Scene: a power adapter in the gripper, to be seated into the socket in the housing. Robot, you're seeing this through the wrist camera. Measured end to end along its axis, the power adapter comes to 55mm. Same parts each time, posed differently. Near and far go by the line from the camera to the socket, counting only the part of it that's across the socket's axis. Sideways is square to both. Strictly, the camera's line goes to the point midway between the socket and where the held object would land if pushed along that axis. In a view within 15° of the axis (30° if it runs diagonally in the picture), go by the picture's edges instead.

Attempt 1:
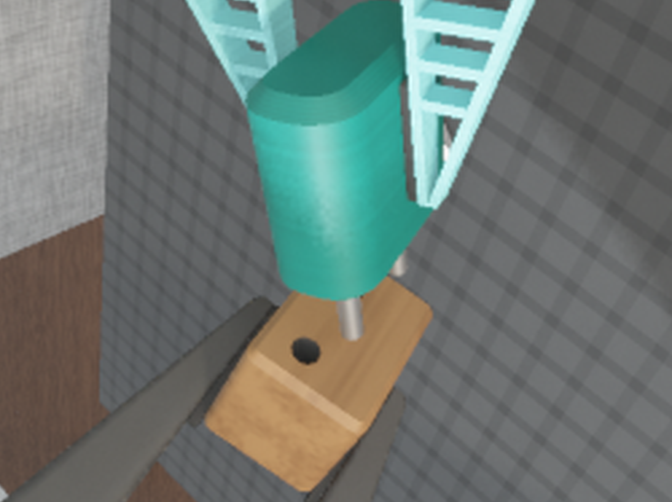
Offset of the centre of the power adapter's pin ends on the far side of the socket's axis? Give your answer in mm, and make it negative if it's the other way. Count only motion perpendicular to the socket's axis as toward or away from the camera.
6

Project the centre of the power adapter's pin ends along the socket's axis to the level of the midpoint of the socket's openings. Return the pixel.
(366, 313)

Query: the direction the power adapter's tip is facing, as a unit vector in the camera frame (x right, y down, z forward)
[0.00, 0.81, 0.58]

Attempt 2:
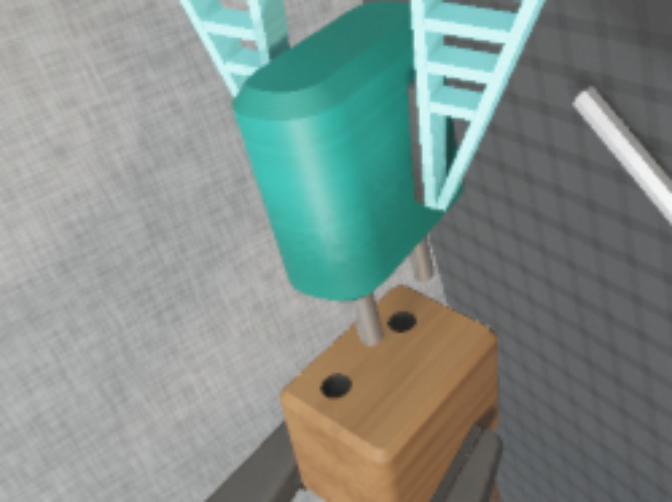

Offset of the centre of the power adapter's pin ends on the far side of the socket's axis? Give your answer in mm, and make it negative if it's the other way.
7

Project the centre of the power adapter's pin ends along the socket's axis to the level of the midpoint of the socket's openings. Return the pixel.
(401, 322)

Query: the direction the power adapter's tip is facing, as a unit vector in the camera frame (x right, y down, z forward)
[0.12, 0.83, 0.54]

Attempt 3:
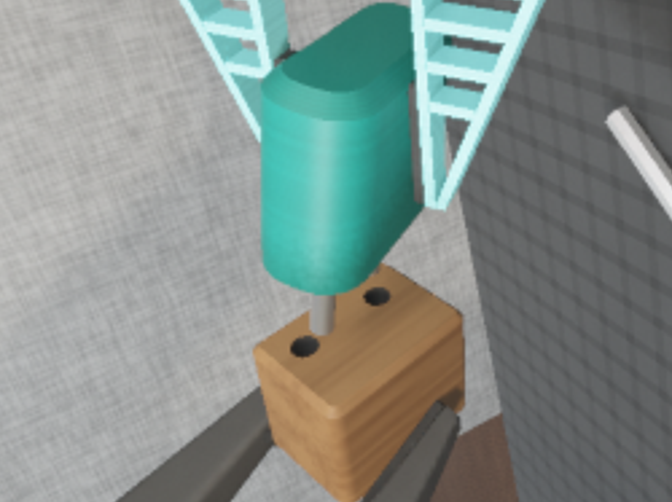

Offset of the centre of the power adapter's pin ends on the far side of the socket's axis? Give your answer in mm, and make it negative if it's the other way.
-1

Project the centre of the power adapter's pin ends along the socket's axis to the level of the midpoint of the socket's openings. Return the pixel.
(350, 324)

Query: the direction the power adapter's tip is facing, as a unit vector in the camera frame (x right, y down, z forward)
[-0.15, 0.81, 0.57]

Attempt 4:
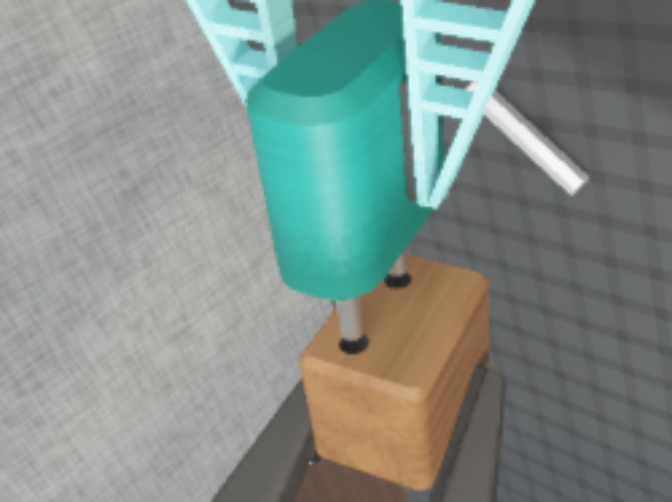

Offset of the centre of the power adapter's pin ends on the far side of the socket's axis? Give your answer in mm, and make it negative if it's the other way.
0

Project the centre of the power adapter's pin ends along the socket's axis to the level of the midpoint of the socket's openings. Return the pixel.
(377, 309)

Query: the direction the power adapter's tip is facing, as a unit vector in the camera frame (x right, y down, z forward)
[0.00, 0.81, 0.58]
